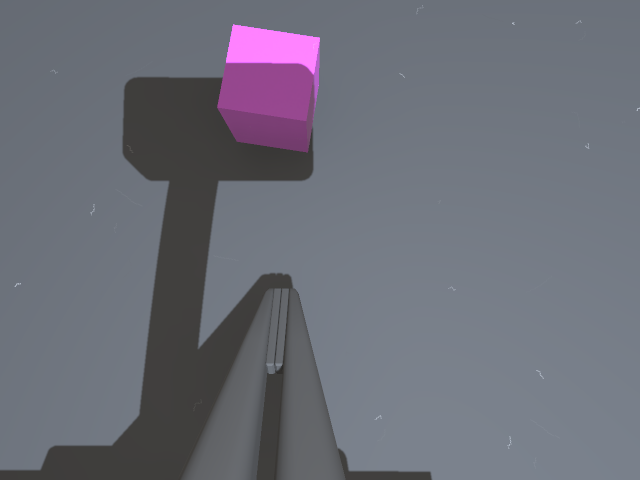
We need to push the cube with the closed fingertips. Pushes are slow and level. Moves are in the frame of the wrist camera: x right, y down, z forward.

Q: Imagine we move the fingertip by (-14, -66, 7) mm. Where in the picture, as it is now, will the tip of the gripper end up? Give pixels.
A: (241, 86)

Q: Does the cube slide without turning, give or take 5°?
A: No.

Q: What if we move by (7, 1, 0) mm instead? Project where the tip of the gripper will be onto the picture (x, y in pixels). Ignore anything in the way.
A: (305, 294)
